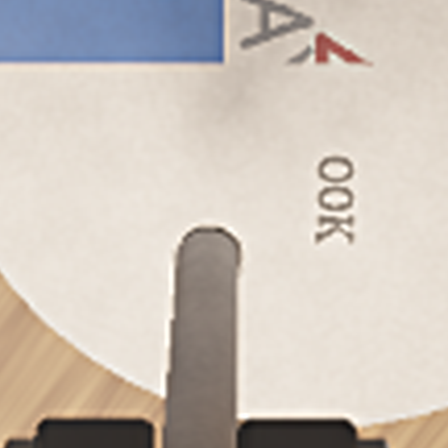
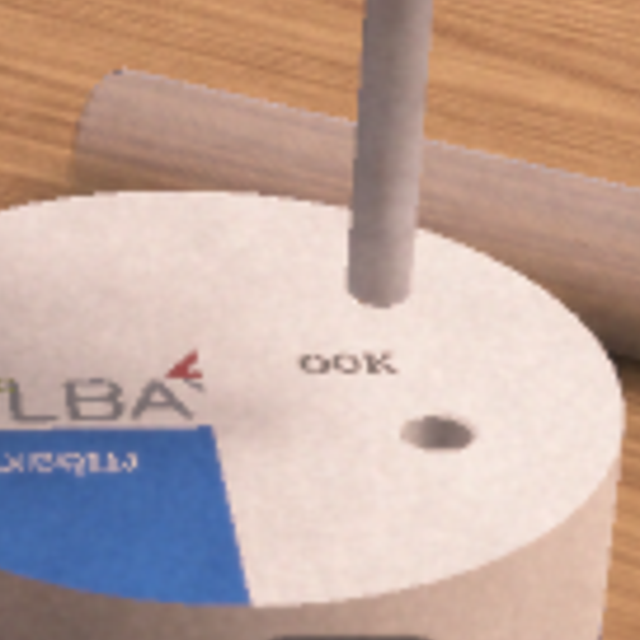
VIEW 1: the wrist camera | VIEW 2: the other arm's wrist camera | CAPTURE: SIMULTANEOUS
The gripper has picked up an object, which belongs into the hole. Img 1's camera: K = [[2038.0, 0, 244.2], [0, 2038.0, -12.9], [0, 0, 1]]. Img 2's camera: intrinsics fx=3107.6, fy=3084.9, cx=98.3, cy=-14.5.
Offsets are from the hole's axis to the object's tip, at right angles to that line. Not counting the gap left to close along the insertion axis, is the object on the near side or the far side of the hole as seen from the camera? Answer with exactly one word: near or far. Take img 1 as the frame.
near
